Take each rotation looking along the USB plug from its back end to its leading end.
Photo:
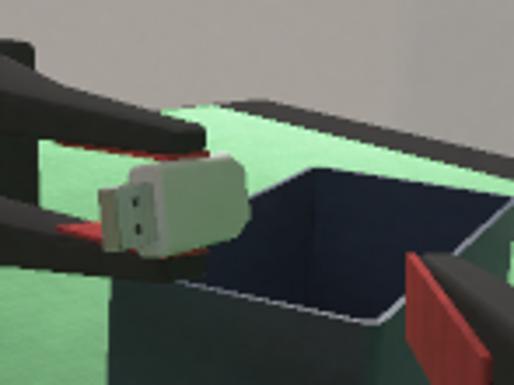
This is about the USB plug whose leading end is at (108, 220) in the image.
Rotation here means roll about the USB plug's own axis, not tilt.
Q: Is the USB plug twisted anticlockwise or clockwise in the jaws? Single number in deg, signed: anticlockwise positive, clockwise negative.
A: -7
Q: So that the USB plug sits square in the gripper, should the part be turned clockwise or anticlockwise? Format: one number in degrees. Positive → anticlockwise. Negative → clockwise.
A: 7
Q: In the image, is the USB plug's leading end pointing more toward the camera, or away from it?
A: Toward
